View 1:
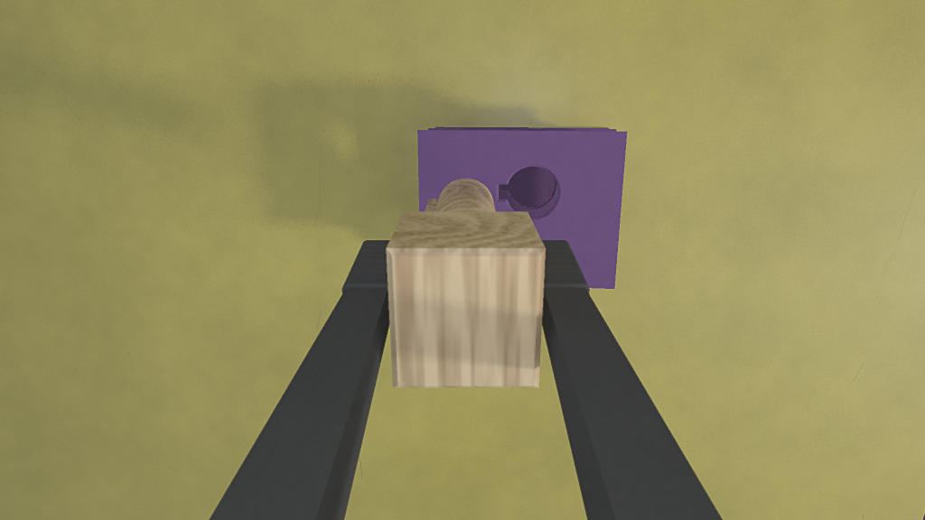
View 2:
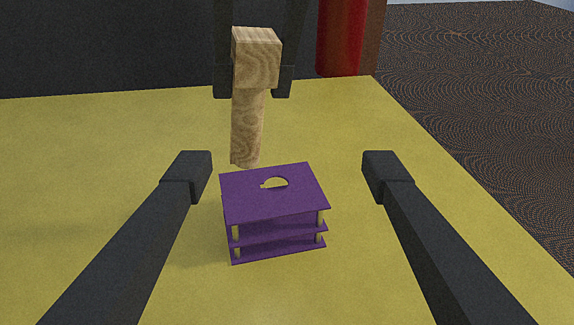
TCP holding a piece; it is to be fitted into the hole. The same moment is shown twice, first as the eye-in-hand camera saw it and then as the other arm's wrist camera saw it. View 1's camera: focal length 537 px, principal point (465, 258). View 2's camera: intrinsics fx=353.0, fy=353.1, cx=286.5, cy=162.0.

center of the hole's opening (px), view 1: (532, 192)
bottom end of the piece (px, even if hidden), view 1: (465, 205)
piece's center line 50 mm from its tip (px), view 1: (465, 253)
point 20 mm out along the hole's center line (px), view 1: (533, 202)
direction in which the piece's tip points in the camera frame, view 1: [0.00, -0.31, 0.95]
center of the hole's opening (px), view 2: (275, 183)
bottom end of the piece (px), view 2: (246, 161)
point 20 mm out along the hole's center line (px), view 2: (275, 160)
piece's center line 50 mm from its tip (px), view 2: (251, 95)
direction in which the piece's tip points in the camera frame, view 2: [-0.13, 0.79, 0.60]
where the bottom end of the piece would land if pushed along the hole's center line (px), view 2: (248, 188)
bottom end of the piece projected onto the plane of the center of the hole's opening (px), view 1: (472, 194)
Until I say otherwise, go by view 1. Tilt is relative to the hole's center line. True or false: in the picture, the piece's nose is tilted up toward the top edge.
True
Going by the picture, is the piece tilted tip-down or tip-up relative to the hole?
tip-up
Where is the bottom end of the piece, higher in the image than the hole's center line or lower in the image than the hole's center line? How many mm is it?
lower, 1 mm
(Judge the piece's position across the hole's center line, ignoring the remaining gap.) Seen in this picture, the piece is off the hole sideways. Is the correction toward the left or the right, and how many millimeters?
Toward the right, 21 mm
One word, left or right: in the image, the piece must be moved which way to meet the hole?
right
